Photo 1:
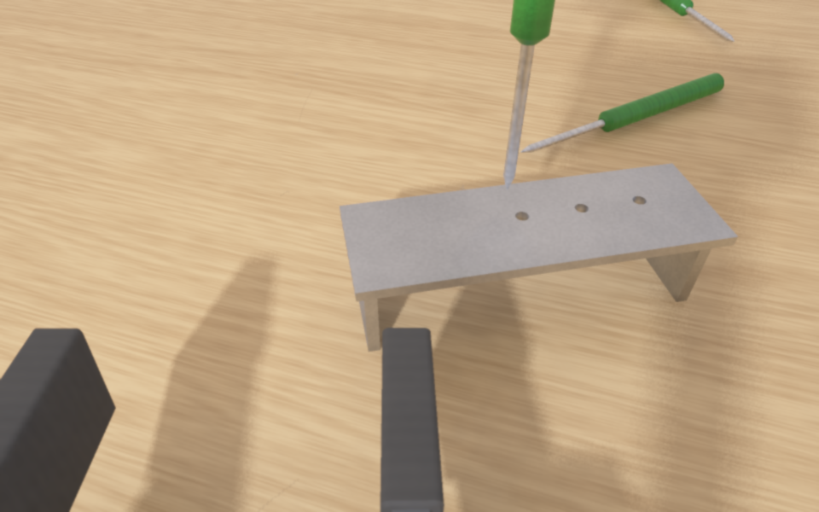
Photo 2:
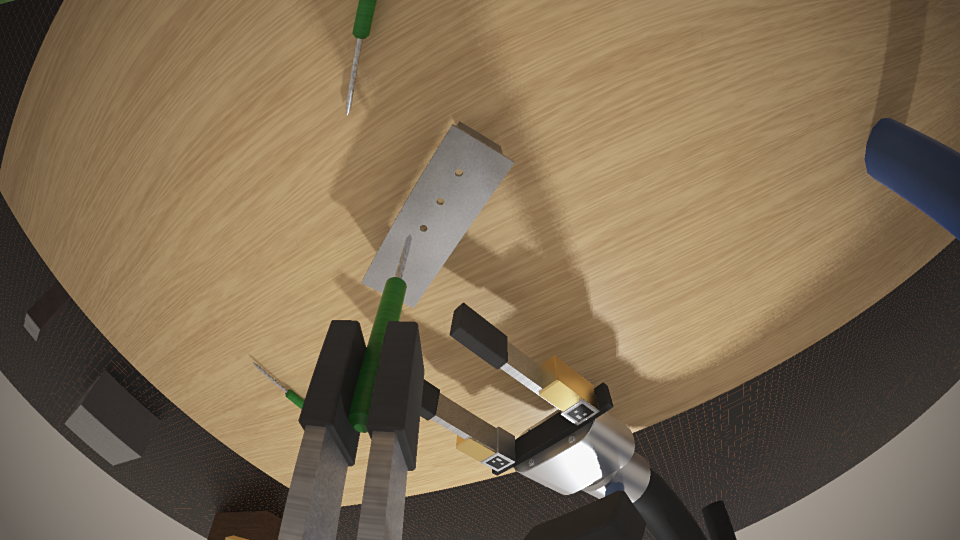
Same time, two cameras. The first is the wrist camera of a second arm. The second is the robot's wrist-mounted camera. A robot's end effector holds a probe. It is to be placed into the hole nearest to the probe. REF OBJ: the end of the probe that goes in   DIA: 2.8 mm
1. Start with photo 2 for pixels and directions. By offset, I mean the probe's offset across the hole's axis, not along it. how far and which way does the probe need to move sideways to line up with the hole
5 mm right
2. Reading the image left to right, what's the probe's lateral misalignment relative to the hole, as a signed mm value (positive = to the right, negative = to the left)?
-5 mm
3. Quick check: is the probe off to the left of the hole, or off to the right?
It's off to the left.
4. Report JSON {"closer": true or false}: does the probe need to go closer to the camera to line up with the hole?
{"closer": true}
